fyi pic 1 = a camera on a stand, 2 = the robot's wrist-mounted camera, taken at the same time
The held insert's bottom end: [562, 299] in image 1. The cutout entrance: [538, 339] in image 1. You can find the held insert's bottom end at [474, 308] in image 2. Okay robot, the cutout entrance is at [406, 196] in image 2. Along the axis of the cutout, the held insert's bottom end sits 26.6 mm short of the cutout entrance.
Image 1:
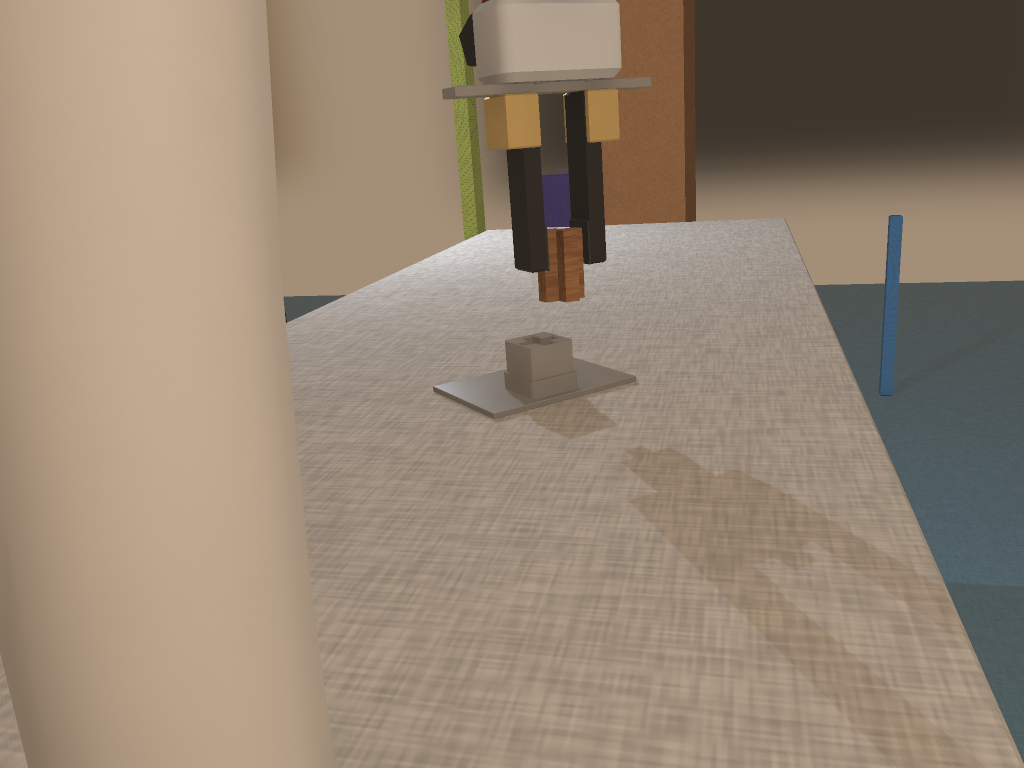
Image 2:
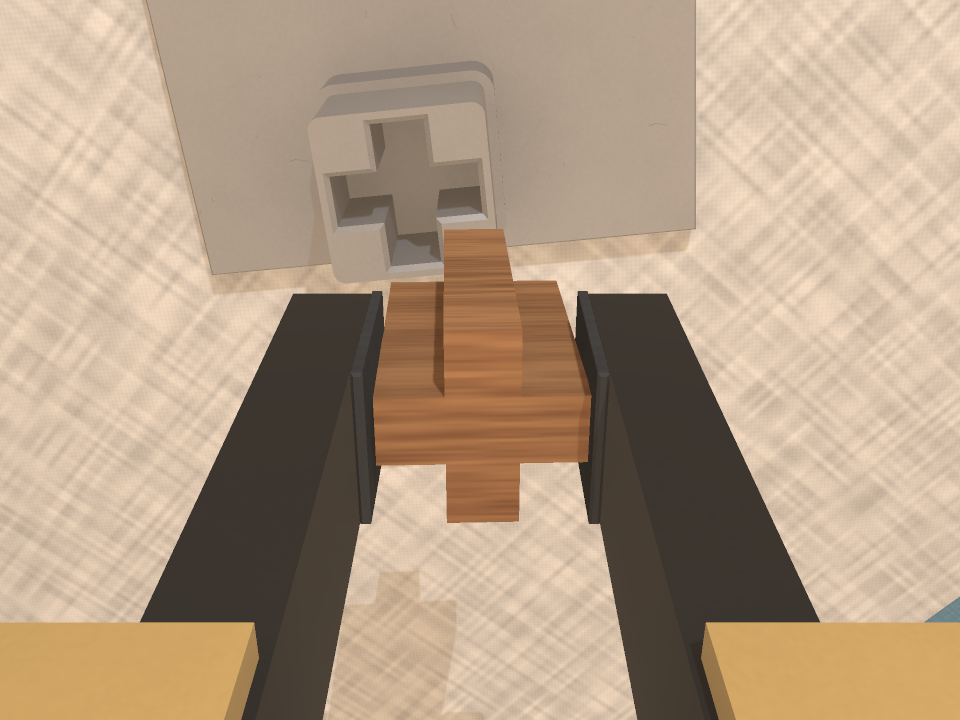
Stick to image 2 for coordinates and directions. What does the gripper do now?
Swing the held insert's back end 3 degrees further from the camera, pivoting on its tip. Turn it 6 degrees anticlockwise, as seen from its back end. Shift the held insert 14.3 mm to the left and 9.8 mm nearer to the camera. Then guide it straight in.
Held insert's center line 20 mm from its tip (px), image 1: [560, 267]
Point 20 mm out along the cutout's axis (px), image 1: [536, 309]
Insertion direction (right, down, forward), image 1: [0.07, 0.96, 0.28]
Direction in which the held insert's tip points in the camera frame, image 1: [0.06, 0.97, 0.23]
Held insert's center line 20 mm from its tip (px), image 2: [477, 355]
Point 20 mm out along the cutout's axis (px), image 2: [398, 231]
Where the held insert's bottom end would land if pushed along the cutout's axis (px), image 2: [474, 253]
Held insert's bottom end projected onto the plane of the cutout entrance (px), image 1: [564, 339]
